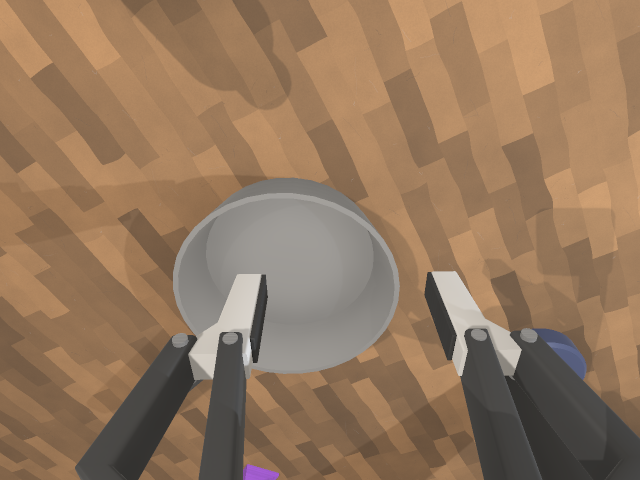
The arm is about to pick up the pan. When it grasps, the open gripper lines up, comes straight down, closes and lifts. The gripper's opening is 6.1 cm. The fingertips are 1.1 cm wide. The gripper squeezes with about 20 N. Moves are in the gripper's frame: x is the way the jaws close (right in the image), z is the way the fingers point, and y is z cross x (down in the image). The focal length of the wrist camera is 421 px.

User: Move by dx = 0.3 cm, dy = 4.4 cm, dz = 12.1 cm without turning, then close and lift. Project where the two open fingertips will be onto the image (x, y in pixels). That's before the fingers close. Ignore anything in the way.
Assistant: (294, 229) and (383, 228)

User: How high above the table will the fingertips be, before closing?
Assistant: 2.4 cm

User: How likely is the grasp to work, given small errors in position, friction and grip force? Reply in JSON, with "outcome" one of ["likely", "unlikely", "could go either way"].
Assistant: {"outcome": "unlikely"}

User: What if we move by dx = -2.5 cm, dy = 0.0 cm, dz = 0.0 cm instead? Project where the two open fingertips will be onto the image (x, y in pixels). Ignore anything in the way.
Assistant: (202, 286) and (361, 284)

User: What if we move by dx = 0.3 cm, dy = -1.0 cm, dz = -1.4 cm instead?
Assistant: (270, 286) and (447, 283)
